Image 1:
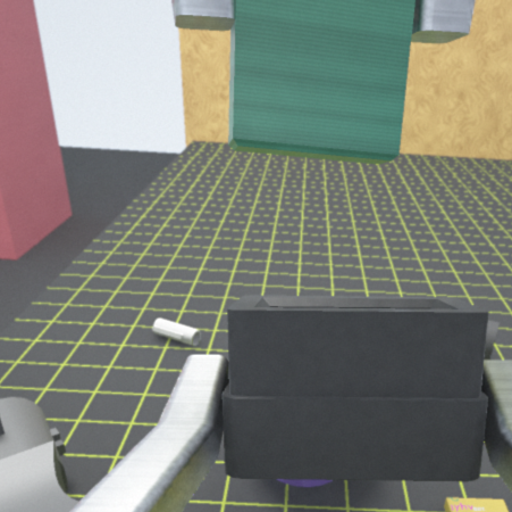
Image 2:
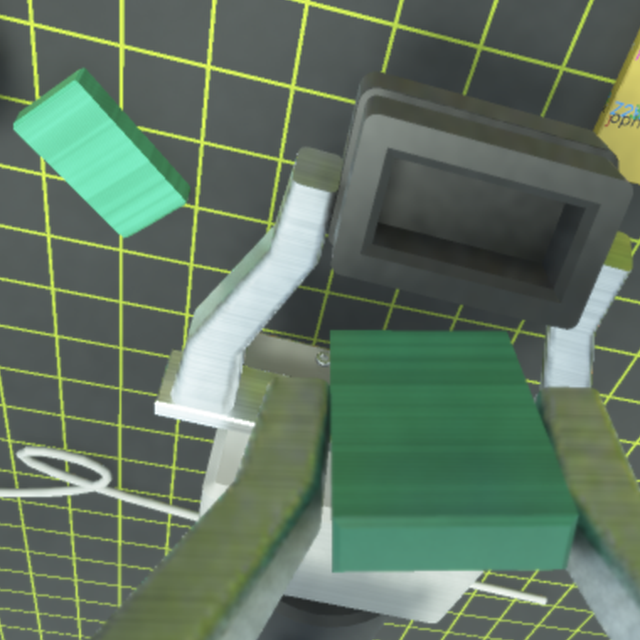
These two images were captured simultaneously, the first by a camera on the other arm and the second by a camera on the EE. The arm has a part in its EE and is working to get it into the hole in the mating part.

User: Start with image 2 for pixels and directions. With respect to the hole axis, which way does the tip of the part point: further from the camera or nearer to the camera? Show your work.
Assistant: If it were straight, the part would be seen about 27° from end-on
It's seen about 29° from end-on
Its rear end leans 29 - 27 = 2° further from the camera, so its tip points nearer to the camera
So: Nearer
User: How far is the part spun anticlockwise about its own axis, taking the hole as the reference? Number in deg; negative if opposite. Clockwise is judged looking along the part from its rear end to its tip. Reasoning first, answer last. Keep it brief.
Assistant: Across its tip, its midline runs from (335, 351) to (496, 351)
Matched to the hole, that would run from (338, 335) to (492, 367)
So it's rolled about 13° anticlockwise
So: 13
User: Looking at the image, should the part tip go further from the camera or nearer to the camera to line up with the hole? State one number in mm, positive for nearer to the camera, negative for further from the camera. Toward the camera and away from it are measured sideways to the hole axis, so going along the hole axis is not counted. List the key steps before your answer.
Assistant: Image 2: tip at (416, 351), hole at (478, 229)
Image 1: tip at (312, 155), hole at (352, 302)
Let g be the gap along the axis, d the offset away from image 2's camera, and s the offset to the right in image 2
s ≈ -14.7 mm
In image 2 it looks 15.6 mm out along the axis: 0.34 g + 0.93 d + 0.12 s = 15.6
In image 1 it looks 25.6 mm out along the axis: 0.99 g - 0.09 d + 0.05 s = 25.6
Solving: g = 27.4 mm, d = 8.7 mm
So: 8.7
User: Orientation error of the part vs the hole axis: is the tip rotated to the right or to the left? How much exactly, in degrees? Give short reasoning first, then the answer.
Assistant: Tip at (416, 351)
50 mm back along its center line: (453, 547)
If it were straight, that would be at (433, 539)
The difference has a component of 17.7 px to the right
At about 8.34 px/mm, that's 17.7 / 8.34 = 2.1 mm
Its rear end leans asin(2.1 / 50) = 2° that way, so its tip points to the left
So: 2° left
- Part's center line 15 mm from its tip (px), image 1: (318, 60)
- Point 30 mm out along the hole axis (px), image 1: (357, 151)
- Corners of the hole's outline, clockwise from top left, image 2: (394, 160), (587, 211), (555, 293), (371, 247)
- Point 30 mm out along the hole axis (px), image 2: (497, 291)
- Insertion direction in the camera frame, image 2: [0.01, -0.55, 0.83]
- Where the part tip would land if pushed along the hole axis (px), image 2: (411, 289)
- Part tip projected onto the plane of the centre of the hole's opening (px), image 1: (311, 310)
